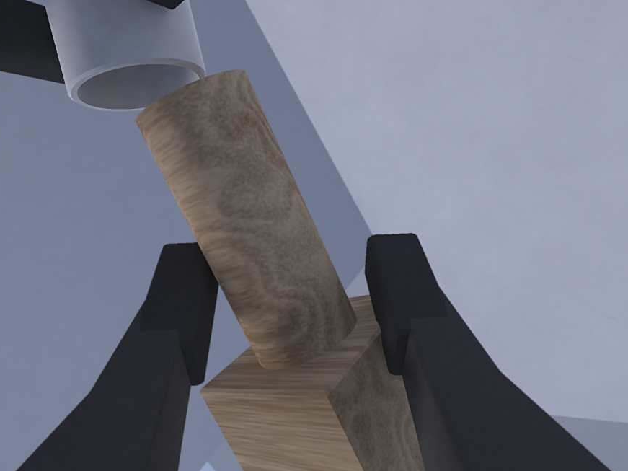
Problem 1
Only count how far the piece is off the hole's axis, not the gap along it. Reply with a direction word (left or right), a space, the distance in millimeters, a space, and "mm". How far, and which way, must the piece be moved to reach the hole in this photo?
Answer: left 7.8 mm

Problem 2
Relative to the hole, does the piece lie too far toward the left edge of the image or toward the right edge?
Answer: It lies too far toward the right edge.

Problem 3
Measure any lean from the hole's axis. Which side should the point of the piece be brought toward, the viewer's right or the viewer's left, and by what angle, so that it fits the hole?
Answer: The viewer's right, 13.2°

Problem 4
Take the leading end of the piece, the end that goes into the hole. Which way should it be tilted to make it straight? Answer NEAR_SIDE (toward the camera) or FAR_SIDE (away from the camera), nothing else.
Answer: FAR_SIDE

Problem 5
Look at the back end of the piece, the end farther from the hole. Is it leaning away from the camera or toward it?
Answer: Away

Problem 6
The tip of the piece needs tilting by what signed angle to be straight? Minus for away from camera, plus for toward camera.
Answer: -5.3°

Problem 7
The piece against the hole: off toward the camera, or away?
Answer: toward the camera
